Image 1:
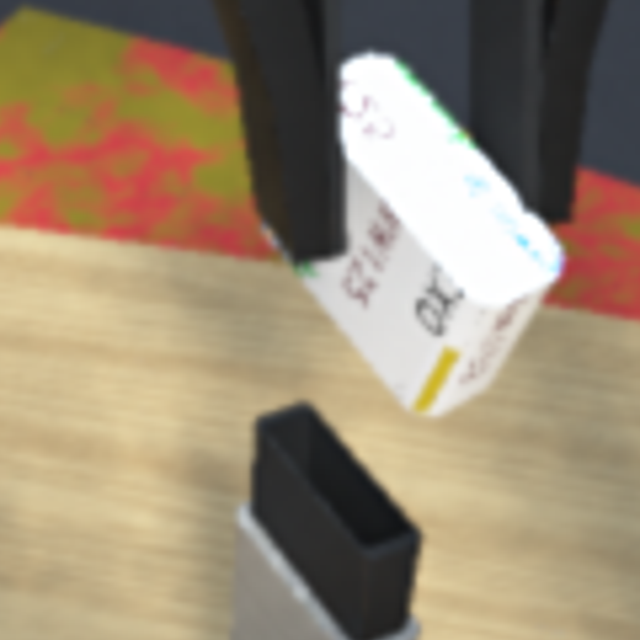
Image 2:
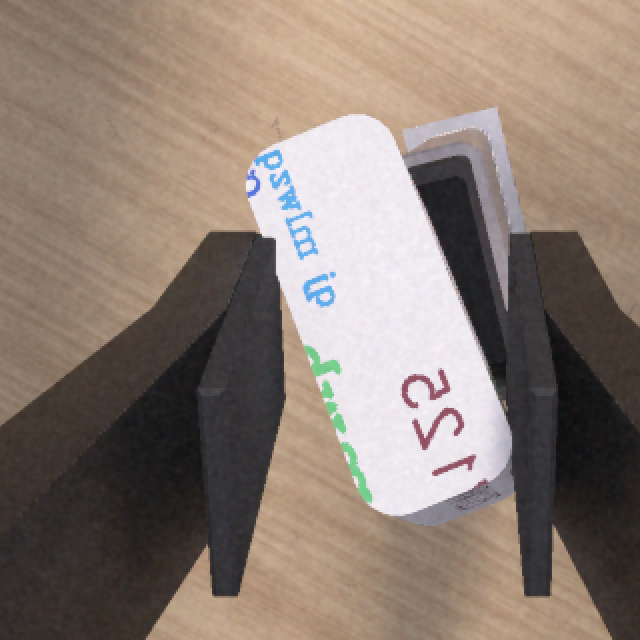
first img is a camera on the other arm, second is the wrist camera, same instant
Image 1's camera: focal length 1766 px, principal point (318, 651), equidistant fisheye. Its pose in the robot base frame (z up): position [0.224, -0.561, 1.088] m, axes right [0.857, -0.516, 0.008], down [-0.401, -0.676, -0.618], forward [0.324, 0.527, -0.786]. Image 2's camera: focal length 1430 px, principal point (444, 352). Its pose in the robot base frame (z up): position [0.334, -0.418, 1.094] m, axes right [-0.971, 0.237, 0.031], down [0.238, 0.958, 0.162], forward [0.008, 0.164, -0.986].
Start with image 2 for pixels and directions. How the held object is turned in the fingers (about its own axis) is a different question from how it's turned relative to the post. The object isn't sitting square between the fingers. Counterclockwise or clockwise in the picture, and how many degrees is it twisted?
Counterclockwise, 21°
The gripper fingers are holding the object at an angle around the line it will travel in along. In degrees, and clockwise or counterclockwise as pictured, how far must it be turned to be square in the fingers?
21 degrees, clockwise
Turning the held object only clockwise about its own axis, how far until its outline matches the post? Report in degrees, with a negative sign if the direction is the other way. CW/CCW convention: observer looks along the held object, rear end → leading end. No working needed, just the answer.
9
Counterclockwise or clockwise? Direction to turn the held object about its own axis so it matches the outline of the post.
clockwise
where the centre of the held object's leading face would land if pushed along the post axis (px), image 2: (425, 314)
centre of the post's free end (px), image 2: (457, 287)
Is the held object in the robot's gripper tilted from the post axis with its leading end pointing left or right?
right
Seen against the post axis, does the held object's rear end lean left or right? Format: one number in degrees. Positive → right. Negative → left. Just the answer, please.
-4
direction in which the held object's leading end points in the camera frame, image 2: [0.10, 0.16, 0.98]
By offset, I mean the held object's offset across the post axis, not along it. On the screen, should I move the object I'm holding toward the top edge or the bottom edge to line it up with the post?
top
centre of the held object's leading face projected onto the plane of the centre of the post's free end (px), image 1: (356, 455)
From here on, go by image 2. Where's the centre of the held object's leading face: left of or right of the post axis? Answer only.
left
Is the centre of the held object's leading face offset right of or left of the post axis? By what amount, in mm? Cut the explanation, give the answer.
4.8 mm left
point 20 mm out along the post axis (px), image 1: (347, 384)
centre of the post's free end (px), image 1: (336, 476)
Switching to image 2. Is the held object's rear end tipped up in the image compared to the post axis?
yes
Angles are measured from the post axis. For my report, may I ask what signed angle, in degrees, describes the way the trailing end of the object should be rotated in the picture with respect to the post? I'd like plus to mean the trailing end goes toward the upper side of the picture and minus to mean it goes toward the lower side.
-19°
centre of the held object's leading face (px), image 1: (375, 296)
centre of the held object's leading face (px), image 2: (411, 354)
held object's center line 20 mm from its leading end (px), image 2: (390, 328)
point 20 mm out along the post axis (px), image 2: (452, 307)
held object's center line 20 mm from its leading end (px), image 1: (411, 220)
